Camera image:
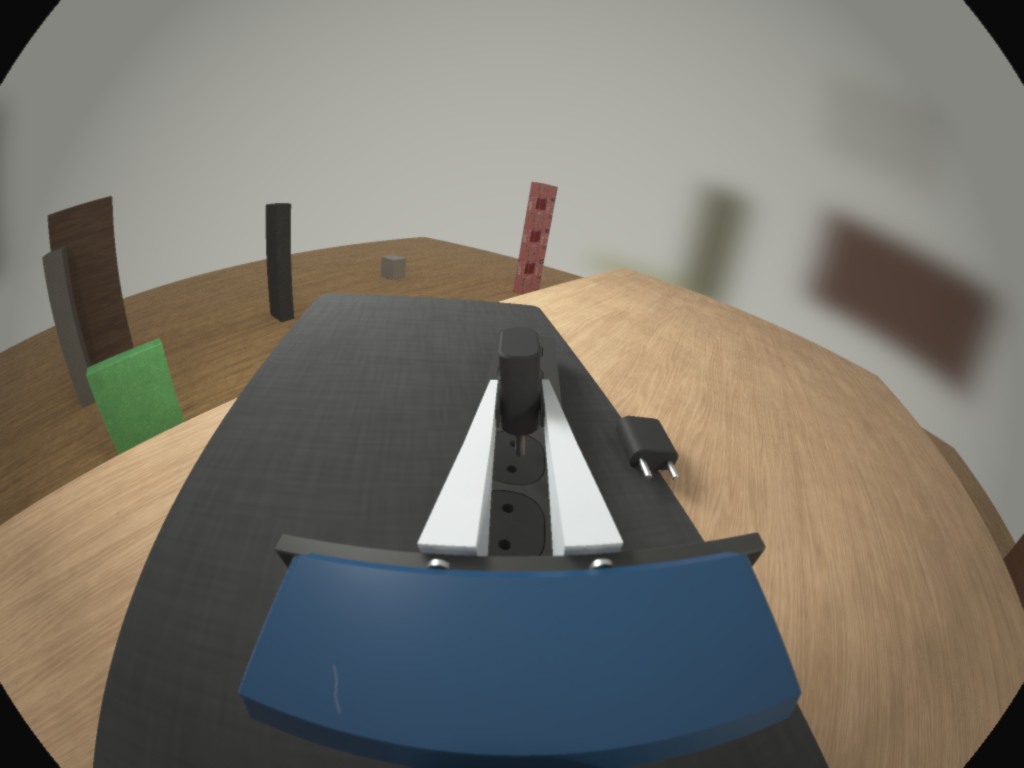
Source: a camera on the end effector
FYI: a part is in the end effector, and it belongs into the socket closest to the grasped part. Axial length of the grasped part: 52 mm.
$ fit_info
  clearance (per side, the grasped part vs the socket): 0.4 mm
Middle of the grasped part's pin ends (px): (520, 441)
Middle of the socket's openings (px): (513, 455)
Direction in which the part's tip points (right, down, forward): [0.02, 0.87, 0.49]
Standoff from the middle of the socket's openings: 8 mm
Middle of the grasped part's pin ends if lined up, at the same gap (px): (515, 443)
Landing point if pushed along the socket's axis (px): (517, 453)
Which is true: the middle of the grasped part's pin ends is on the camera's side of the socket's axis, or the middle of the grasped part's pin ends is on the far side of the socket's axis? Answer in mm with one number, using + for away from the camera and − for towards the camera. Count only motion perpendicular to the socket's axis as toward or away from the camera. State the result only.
+2
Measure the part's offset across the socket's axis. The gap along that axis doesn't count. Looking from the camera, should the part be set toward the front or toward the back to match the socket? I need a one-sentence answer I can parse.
It should be set toward the front.
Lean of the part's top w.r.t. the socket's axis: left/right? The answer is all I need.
Left
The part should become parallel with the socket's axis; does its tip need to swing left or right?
Left
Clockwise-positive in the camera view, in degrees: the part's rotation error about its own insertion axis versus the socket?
-3°
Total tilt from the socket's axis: 10°
